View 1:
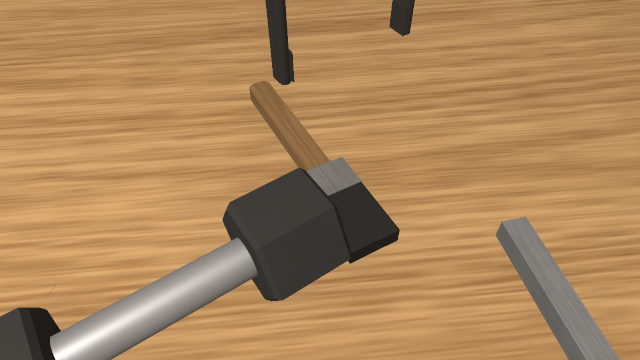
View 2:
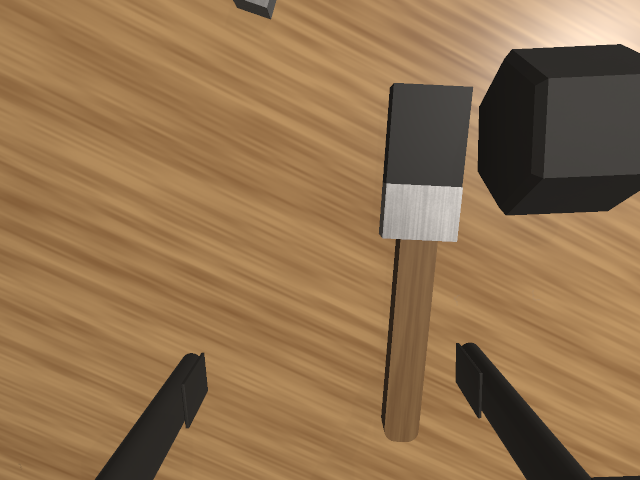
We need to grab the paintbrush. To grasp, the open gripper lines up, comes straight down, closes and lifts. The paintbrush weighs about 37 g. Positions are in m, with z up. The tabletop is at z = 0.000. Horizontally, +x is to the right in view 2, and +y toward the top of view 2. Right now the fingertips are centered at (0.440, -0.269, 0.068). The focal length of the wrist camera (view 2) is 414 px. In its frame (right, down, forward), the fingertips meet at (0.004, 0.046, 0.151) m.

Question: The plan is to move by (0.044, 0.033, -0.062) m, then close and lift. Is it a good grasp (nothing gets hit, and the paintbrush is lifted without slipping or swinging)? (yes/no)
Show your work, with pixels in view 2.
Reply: Open fingertips: (325, 250) and (508, 242)
Their height above the table: 0.005 m
Way in: clear.
The fingers overlap it by 0.008 m from their tips.
Width at the pads: 0.035 m
Once gripped, the pads press on it head-on.
Weight: about 37 g
Center of mass: (415, 247), 0.003 m horizontally from the middle of where it's gripped
The pads can hold that.
Answer: yes

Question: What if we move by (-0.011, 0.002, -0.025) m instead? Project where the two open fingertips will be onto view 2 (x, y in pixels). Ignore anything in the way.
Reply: (196, 337) and (411, 329)

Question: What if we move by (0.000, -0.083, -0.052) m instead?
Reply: (241, 470) and (414, 464)

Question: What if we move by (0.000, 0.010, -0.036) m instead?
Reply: (227, 312) and (431, 304)

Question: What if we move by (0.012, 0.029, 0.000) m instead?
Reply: (235, 295) and (493, 285)

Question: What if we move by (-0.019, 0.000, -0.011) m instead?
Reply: (166, 357) and (398, 349)

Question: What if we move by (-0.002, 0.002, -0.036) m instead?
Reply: (224, 328) and (426, 320)

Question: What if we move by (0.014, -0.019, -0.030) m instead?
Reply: (258, 378) and (463, 370)

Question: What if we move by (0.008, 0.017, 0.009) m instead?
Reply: (220, 337) and (491, 326)
